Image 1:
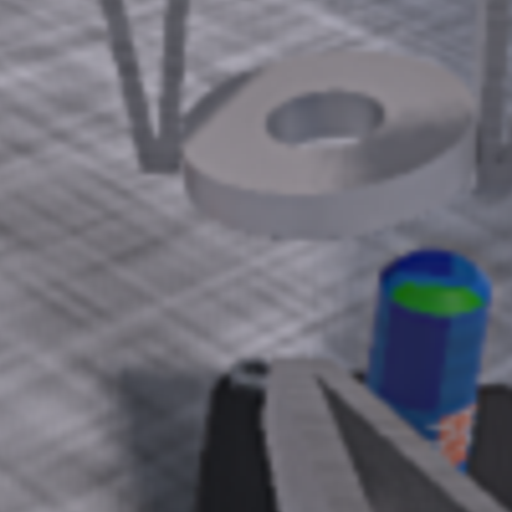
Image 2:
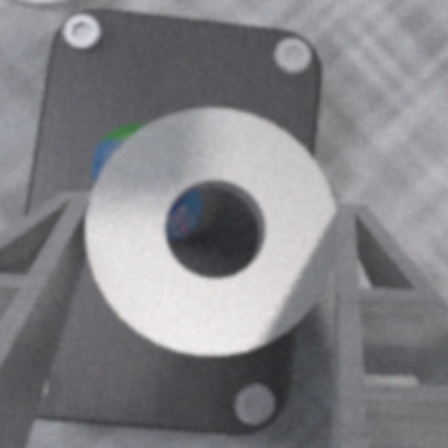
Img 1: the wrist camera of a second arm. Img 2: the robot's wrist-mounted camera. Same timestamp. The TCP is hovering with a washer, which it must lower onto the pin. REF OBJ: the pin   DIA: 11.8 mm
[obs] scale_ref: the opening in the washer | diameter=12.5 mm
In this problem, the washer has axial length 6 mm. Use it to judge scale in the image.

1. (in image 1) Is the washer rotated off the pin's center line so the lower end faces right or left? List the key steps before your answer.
Lower end at (329, 166)
10 mm back along its center line: (320, 82)
If it were straight, that would be at (338, 81)
The difference has a component of 17.7 px left
At about 9.71 px/mm, that's 17.7 / 9.71 = 1.8 mm
Its top leans asin(1.8 / 10) = 10° that way, so its lower end points right
Answer: Right

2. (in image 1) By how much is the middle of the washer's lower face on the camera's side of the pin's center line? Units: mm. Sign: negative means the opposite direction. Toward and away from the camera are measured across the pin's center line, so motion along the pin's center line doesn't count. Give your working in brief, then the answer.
Image 1: lower end at (329, 166), pin at (437, 270)
Image 2: lower end at (211, 235), pin at (134, 163)
Let g be the gap along the axis, d the offset away from image 1's camera, and s the offset to the right in image 1
s ≈ -12.3 mm
In image 1 it looks 9.4 mm out along the axis: 0.86 g + 0.52 d + 0.02 s = 9.4
In image 2 it looks -13.1 mm out along the axis: 0.25 g - 0.68 d + 0.69 s = -13.1
Solving: g = 5.8 mm, d = 8.9 mm
Answer: -8.9

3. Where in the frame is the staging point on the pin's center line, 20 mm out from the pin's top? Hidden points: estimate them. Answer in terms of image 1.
(460, 96)

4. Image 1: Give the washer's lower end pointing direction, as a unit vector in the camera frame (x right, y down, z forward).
[0.15, 0.83, 0.53]

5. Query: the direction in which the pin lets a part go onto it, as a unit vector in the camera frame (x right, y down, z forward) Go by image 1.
[-0.03, 0.84, 0.54]

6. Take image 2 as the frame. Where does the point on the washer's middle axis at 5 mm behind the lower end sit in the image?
(215, 229)

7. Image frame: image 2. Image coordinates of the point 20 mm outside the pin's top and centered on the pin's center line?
(108, 128)

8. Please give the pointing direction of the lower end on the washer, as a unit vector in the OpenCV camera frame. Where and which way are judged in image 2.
[-0.29, 0.17, 0.94]

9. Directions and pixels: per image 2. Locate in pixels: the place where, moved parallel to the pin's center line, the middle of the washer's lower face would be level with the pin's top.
(214, 240)

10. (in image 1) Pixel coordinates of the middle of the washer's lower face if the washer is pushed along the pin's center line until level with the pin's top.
(324, 213)
